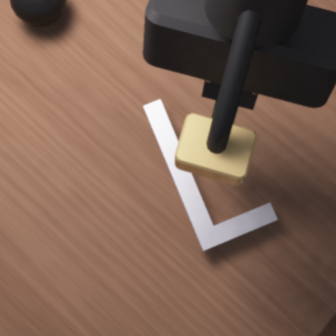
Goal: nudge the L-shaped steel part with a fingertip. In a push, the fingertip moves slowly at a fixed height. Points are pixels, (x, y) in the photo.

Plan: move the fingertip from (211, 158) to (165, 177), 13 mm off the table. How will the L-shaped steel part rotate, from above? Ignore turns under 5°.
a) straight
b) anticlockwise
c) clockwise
b
